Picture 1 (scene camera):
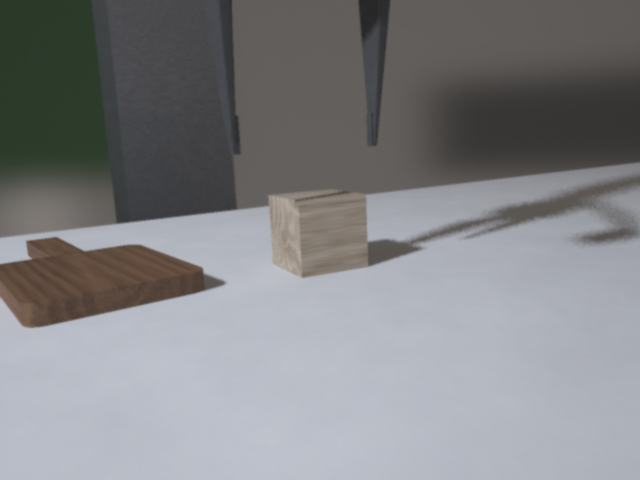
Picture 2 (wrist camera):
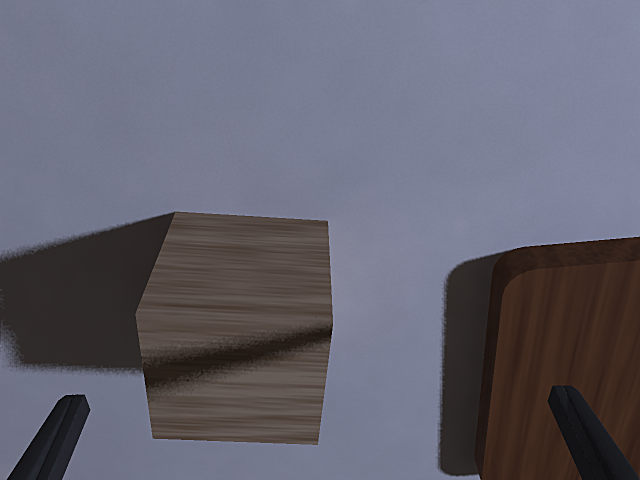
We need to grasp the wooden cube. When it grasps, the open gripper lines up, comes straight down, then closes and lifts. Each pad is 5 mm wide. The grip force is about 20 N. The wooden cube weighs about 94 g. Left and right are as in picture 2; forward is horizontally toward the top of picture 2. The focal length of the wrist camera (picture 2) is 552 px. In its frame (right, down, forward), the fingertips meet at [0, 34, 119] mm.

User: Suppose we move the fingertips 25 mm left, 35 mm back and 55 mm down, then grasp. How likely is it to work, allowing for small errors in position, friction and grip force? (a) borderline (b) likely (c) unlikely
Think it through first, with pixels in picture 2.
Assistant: Open fingertips: [94, 338] and [391, 333]
Their height above the table: 33 mm
Way in: clear.
The fingers overlap it by 21 mm from their tips.
Width at the pads: 54 mm
Once gripped, the pads press on it about 5° from head-on.
Weight: about 94 g
Center of mass: [244, 324], 0 mm horizontally from the middle of where it's gripped
The pads can hold that.
Answer: b
